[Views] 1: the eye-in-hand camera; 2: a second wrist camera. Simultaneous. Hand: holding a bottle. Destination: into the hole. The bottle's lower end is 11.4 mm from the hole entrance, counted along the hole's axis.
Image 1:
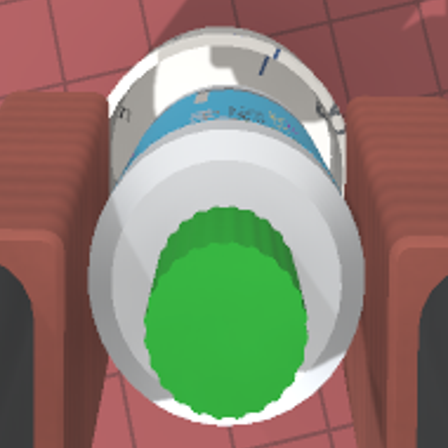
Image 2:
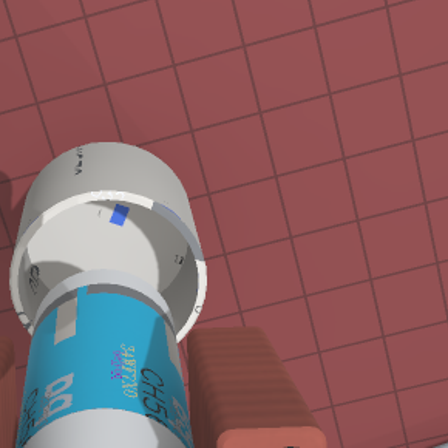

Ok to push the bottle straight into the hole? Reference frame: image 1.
Yes. It's lined up and straight, so guide it straight in.

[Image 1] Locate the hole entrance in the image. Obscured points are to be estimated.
(220, 171)

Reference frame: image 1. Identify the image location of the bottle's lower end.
(226, 180)

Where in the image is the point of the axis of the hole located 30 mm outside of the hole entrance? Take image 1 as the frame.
(217, 223)

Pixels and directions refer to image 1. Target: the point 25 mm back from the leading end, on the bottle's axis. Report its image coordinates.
(226, 228)

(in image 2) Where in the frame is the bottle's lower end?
(103, 325)

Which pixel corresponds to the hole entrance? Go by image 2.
(108, 283)

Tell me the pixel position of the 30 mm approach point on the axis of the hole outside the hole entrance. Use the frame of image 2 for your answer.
(110, 395)

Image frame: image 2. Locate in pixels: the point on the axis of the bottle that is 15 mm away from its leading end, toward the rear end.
(104, 385)

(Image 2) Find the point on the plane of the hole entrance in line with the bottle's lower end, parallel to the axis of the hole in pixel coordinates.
(103, 288)

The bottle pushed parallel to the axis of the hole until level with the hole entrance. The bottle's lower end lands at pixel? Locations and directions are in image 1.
(226, 164)
